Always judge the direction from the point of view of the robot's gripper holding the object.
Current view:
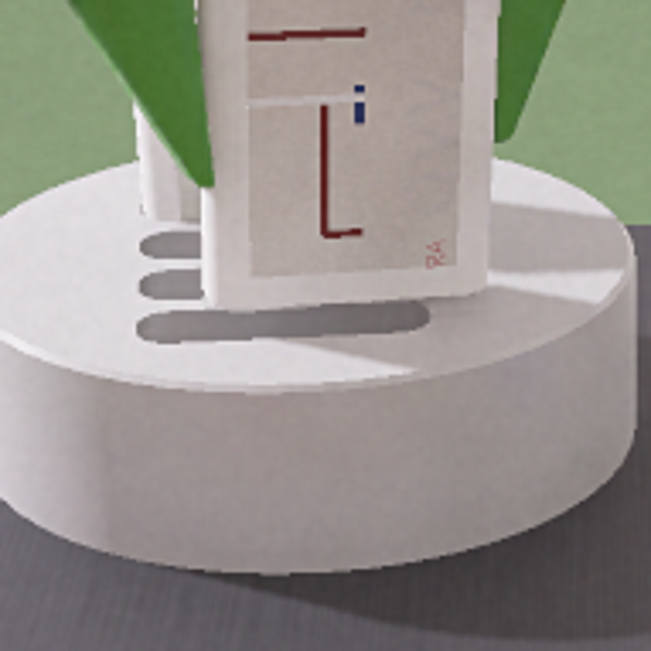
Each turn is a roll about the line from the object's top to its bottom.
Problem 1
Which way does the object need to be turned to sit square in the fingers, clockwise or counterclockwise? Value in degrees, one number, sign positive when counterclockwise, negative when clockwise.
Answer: 8

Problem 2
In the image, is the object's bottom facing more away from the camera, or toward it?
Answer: Away
